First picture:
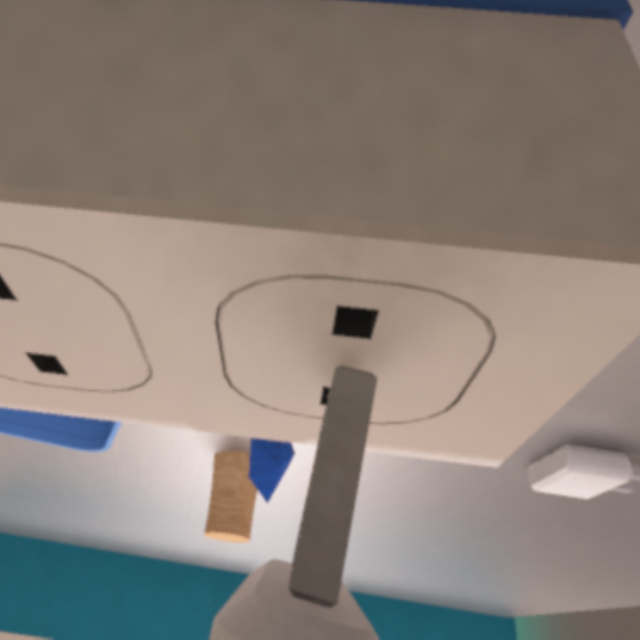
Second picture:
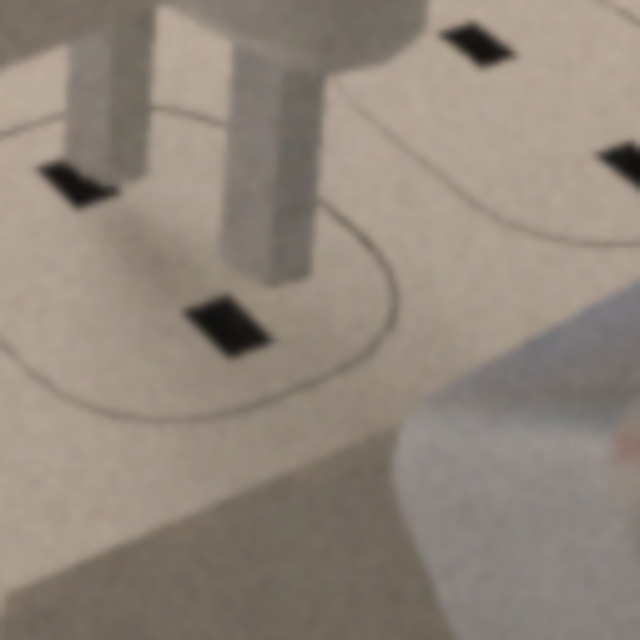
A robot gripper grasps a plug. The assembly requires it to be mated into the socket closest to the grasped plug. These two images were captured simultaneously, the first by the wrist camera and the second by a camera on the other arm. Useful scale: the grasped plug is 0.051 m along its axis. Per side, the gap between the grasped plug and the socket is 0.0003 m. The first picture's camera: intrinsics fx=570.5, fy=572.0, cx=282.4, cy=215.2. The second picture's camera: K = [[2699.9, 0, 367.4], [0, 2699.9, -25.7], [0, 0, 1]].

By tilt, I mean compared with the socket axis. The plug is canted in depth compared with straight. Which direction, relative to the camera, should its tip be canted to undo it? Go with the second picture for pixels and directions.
Away from the camera

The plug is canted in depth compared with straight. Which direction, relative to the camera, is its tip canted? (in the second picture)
Toward the camera

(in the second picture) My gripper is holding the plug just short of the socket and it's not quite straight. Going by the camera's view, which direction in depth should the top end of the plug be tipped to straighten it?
Toward the camera

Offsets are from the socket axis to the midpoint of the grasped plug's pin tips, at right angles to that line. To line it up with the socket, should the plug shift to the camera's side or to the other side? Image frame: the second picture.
the other side

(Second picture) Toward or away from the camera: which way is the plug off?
Toward the camera

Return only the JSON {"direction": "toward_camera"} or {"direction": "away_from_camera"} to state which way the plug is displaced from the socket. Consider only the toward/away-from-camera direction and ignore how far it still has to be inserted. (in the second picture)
{"direction": "toward_camera"}

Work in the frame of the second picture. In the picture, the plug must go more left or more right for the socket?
More left

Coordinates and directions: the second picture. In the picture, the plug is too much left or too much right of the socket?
Too much right

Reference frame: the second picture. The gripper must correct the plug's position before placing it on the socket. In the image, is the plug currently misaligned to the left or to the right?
To the right
